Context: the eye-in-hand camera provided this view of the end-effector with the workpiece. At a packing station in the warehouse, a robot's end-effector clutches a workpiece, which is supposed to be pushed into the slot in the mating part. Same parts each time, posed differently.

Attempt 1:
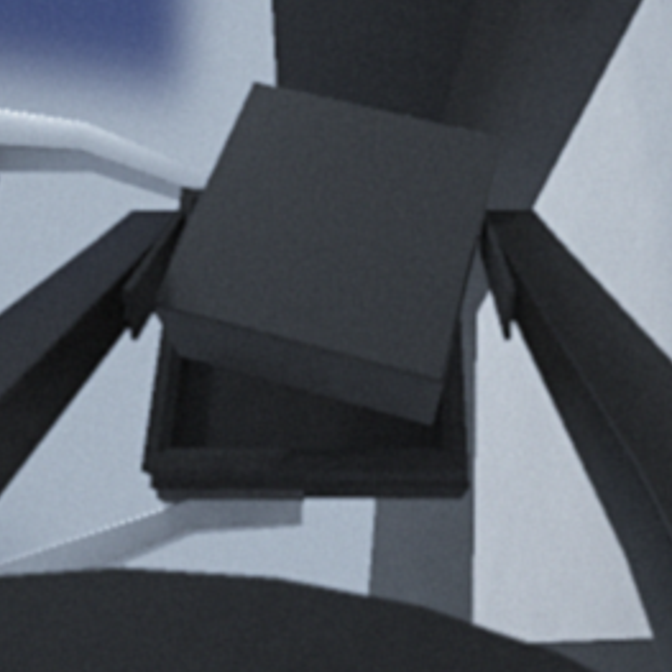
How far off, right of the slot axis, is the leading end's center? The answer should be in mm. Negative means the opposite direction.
8.1
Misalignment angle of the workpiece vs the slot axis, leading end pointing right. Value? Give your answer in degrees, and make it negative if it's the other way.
-1
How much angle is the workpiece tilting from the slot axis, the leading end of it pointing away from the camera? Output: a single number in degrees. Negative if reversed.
-2
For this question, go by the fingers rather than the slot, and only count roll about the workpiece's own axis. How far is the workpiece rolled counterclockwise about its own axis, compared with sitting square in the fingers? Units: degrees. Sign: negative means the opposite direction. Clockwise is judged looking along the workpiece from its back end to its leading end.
-15
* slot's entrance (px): (312, 316)

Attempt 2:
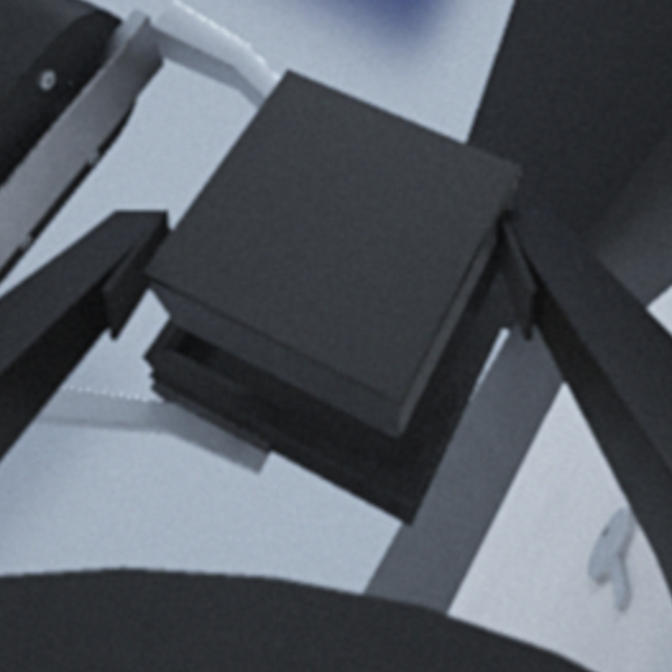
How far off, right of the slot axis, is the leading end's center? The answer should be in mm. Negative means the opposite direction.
0.1
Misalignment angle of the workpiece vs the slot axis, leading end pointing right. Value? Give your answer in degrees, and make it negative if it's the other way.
0
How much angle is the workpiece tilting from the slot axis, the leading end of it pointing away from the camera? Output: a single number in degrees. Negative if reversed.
0
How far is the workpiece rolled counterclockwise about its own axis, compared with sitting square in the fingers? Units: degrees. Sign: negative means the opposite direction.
-27
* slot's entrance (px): (346, 296)

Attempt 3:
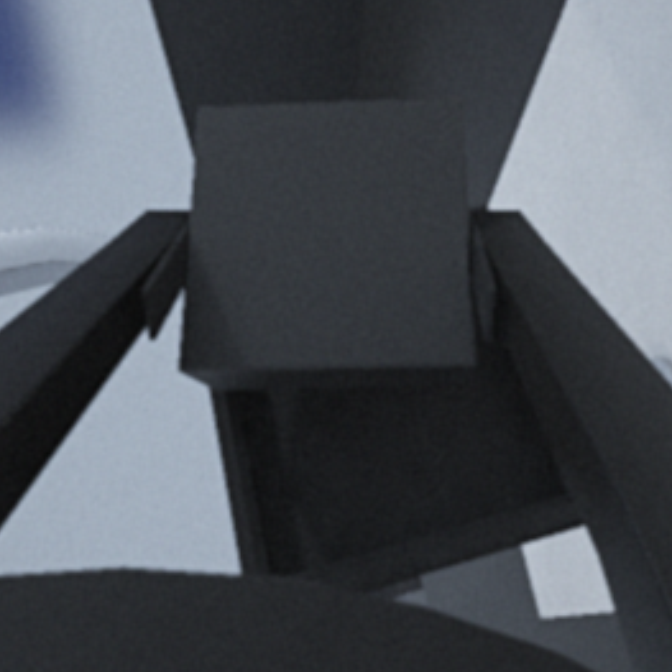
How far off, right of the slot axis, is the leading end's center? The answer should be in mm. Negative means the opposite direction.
-5.5
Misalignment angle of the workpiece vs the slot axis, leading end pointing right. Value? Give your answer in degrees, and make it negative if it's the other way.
3
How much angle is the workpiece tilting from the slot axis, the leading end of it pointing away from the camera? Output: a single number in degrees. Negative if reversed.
6
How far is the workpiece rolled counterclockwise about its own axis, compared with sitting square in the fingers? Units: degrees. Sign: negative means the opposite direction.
1
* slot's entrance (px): (381, 387)

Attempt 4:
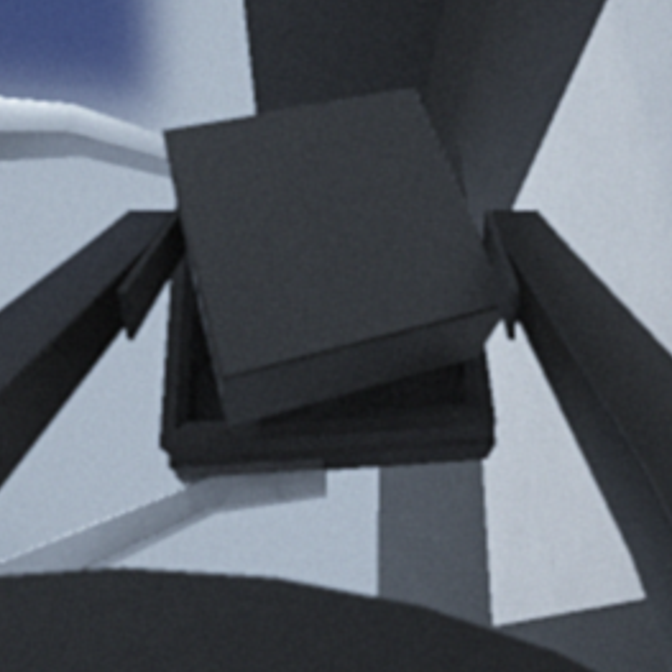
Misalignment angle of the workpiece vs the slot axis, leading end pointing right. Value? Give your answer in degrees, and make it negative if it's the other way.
-8
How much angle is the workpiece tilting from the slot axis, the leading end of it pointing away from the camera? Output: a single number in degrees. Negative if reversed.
-1
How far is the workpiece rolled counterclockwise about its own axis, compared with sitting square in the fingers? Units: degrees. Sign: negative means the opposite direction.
19
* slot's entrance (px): (323, 280)
